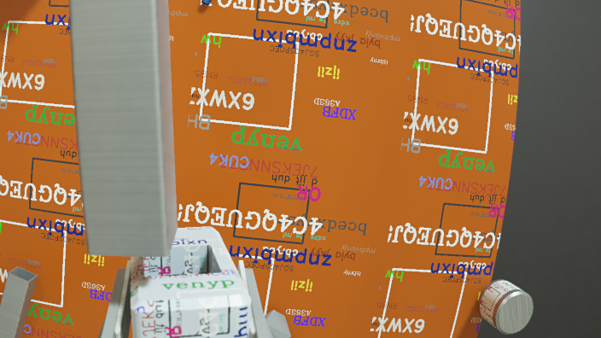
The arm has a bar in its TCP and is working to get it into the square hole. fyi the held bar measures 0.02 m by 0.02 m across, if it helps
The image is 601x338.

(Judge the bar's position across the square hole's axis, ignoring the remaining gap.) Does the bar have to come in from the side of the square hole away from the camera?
No
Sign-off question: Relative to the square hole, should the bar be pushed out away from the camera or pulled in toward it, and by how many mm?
Out away from the camera, 11.9 mm
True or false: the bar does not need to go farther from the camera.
False
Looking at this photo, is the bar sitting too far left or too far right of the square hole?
It's sitting too far left.
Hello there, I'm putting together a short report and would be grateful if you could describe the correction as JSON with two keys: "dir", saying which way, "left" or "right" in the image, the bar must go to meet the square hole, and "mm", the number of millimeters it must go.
{"dir": "right", "mm": 12.0}
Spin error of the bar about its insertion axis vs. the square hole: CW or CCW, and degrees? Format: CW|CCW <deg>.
CW 12
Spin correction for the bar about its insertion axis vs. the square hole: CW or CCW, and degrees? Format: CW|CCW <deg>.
CCW 12
